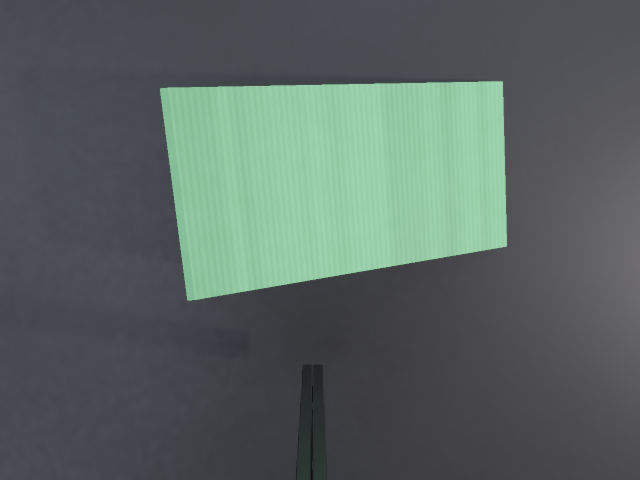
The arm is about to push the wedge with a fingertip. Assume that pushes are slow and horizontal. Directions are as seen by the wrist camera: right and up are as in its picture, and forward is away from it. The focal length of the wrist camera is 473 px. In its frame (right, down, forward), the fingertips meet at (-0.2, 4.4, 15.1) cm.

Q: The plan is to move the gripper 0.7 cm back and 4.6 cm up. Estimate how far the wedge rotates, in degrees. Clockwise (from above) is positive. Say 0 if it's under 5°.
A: 0
